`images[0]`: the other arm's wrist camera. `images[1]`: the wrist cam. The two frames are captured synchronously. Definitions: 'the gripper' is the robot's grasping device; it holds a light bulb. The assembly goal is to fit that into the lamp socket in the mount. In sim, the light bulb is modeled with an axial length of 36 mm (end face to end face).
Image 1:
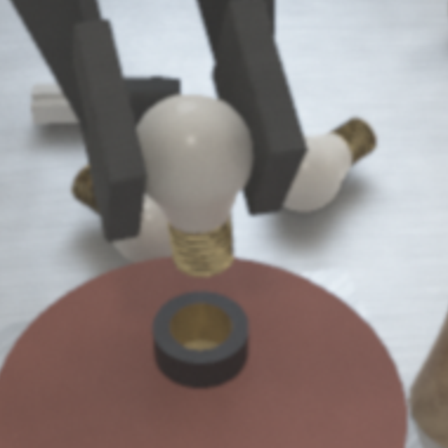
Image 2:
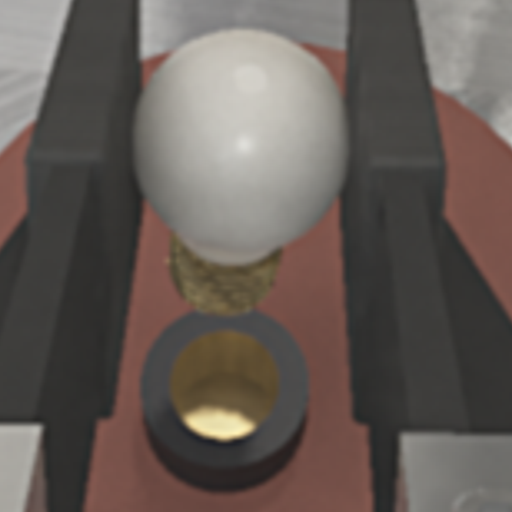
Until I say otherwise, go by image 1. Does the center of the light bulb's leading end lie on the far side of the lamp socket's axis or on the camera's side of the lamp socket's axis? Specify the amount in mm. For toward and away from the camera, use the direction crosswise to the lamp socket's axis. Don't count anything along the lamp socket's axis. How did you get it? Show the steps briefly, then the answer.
Image 1: lower end at (204, 256), lamp socket at (200, 325)
Image 2: lower end at (223, 266), lamp socket at (224, 382)
Let g be the gap along the axis, d the offset away from image 1's camera, and s the offset to the right in image 1
s ≈ 0.8 mm
In image 1 it looks 13.2 mm out along the axis: 0.67 g + 0.74 d = 13.2
In image 2 it looks 11.8 mm out along the axis: 0.4 g - 0.88 d + 0.27 s = 11.8
Solving: g = 22.8 mm, d = -2.8 mm
Answer: Camera's side, 2.8 mm
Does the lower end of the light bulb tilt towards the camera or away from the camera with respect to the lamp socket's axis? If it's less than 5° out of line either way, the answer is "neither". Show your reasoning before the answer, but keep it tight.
If it were straight, the light bulb would be seen about 46° from end-on
It's seen about 45° from end-on
Its top leans 46 - 45 = 1° towards the camera, so its lower end points away from the camera
Answer: neither
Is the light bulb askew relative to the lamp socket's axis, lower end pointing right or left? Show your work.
Lower end at (204, 256)
30 mm back along its center line: (189, 132)
If it were straight, that would be at (203, 129)
The difference has a component of 13.9 px left
At about 5.98 px/mm, that's 13.9 / 5.98 = 2.3 mm
Its top leans asin(2.3 / 30) = 4° that way, so its lower end points right
Answer: Right
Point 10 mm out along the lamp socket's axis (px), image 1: (200, 292)
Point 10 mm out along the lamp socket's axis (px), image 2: (223, 345)
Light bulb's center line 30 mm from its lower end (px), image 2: (245, 112)
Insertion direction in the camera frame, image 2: [-0.01, 0.65, 0.76]
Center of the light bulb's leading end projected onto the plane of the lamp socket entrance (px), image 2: (225, 358)
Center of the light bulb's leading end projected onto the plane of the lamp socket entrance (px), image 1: (204, 336)
